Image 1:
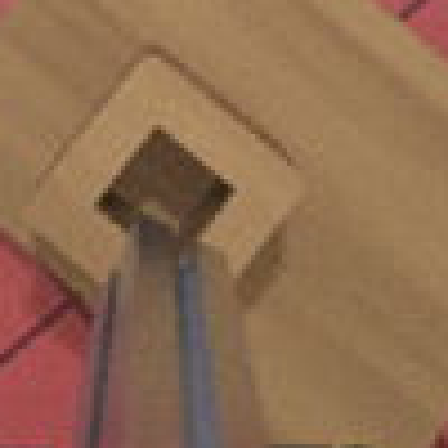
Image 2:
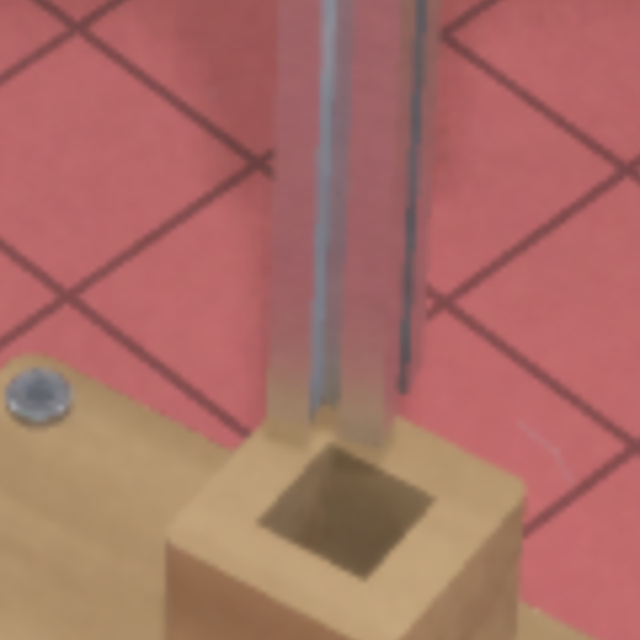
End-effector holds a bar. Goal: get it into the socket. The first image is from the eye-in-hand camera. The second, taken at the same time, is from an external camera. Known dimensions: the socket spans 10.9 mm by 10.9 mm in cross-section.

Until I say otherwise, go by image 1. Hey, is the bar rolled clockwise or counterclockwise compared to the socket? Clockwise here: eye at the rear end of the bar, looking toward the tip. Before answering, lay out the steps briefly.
Across its tip, its midline runs from (117, 255) to (206, 300)
Matched to the socket, that would run from (123, 246) to (200, 310)
So it's rolled about 13° counterclockwise
Answer: counterclockwise
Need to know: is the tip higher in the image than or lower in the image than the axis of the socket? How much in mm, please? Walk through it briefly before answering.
Tip at (161, 278), socket at (164, 198)
Gap along the axis ≈ 7.3 mm
Pushed straight in, it lands at (161, 264)
Its miss has a component of 66.1 px down in the image
Scale that way ≈ 9.71 px/mm
Offset = 66.1 / 9.71 = 6.8 mm
Answer: 6.8 mm lower
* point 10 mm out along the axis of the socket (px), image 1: (164, 213)
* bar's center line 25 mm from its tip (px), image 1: (162, 336)
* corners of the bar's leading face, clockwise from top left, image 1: (139, 210), (227, 254), (184, 346), (95, 301)
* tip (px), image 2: (345, 389)
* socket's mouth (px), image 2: (346, 511)
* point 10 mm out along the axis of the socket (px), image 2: (350, 430)
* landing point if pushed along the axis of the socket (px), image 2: (342, 448)
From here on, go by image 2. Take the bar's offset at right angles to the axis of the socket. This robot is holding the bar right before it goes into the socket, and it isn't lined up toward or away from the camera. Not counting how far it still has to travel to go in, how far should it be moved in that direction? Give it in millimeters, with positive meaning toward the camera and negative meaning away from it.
+6.8 mm
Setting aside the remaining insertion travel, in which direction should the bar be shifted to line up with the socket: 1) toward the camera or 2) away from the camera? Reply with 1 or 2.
1
